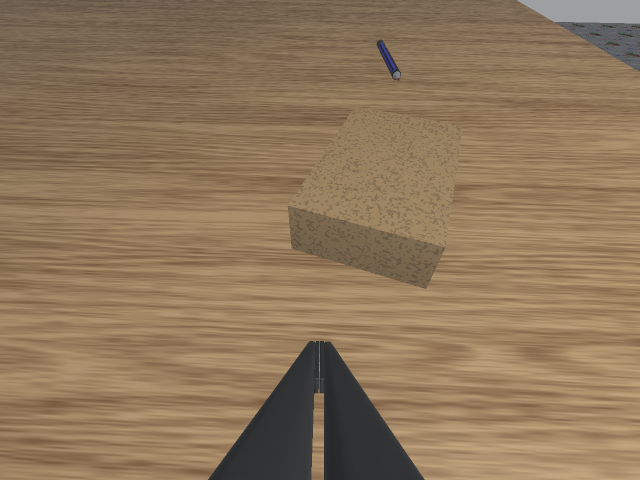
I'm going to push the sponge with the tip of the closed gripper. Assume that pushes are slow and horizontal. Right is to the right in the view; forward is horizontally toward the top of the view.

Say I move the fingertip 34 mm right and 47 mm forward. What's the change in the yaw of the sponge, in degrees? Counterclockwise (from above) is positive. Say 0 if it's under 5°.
6
